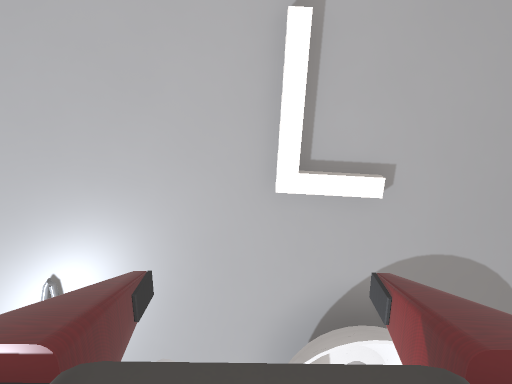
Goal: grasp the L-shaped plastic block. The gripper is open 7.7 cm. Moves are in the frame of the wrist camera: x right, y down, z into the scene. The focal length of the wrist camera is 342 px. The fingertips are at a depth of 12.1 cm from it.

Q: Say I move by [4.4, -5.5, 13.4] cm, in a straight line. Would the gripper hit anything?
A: No.

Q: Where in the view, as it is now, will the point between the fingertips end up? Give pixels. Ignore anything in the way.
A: [317, 162]

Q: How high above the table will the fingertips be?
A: 2.2 cm

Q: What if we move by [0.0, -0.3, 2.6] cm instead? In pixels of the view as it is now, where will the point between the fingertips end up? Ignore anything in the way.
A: [260, 261]

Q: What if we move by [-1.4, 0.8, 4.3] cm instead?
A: [231, 275]
